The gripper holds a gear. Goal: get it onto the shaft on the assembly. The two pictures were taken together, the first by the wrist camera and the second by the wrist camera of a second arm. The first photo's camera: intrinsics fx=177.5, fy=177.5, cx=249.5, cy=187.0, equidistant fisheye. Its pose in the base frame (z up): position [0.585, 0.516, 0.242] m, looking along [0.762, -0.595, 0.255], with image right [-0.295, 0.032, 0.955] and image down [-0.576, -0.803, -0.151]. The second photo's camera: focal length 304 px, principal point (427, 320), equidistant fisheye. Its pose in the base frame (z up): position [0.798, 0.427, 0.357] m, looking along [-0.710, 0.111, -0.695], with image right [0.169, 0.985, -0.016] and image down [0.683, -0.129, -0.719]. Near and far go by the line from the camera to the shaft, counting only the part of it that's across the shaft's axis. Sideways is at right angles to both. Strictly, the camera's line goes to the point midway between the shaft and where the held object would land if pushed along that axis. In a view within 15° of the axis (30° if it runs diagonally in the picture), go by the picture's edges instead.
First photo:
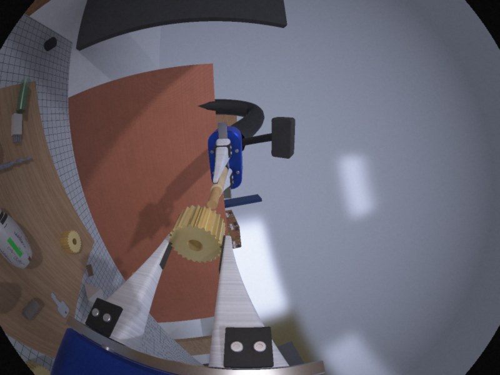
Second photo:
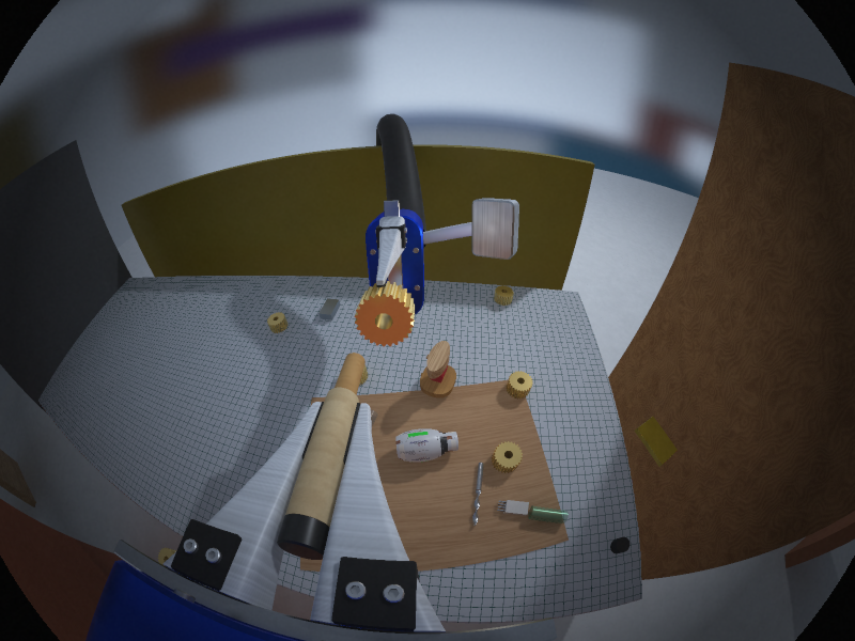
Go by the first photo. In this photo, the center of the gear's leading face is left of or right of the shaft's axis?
Left

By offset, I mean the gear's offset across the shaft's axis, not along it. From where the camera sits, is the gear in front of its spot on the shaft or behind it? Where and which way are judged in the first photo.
in front

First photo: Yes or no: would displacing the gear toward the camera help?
No

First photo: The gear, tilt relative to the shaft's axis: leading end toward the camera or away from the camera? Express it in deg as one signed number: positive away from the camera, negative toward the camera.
0
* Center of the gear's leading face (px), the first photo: (201, 225)
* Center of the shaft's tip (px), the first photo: (212, 204)
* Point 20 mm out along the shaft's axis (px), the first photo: (208, 218)
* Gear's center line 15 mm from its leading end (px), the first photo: (196, 239)
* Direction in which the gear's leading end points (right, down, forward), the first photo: [-0.01, -0.47, 0.88]
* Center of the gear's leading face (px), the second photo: (383, 321)
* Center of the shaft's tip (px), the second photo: (355, 361)
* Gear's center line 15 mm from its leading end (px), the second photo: (386, 310)
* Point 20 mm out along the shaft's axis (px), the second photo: (362, 339)
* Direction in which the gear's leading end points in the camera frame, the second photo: [0.01, 0.46, -0.89]
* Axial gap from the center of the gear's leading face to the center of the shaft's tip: 39.7 mm
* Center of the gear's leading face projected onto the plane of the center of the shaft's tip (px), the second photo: (373, 361)
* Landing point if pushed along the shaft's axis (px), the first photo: (210, 196)

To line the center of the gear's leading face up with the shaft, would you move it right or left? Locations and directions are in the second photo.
Left

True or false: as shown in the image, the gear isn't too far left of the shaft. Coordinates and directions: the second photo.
True
